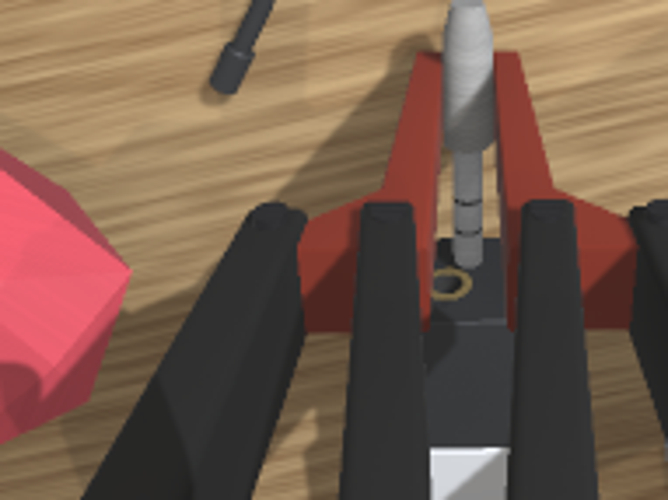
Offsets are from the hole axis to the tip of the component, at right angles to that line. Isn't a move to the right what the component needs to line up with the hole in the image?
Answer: No
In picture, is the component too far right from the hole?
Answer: Yes
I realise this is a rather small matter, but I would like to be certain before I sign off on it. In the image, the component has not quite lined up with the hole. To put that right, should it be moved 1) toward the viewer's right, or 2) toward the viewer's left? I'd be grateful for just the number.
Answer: 2
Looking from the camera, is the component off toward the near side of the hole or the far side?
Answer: Far side
